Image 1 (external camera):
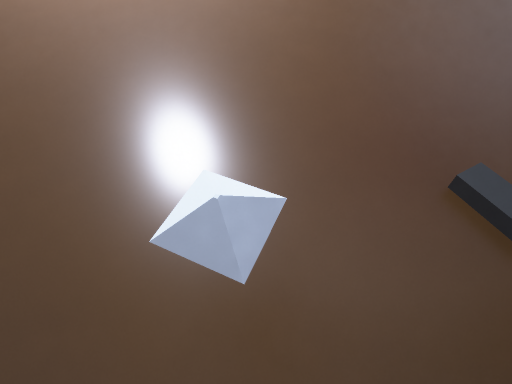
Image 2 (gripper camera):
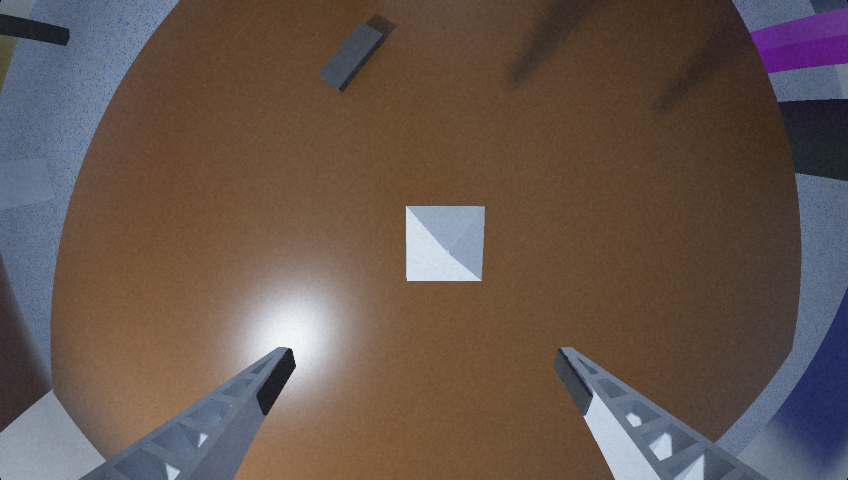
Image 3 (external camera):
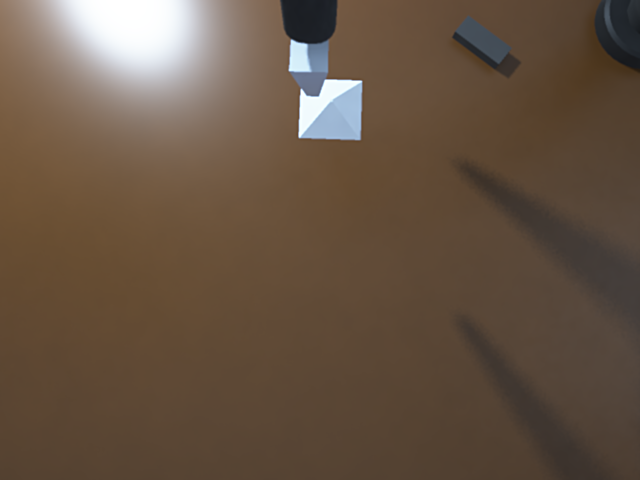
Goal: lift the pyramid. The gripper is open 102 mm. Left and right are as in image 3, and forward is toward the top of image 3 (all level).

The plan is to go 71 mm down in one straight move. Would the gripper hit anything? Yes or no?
No
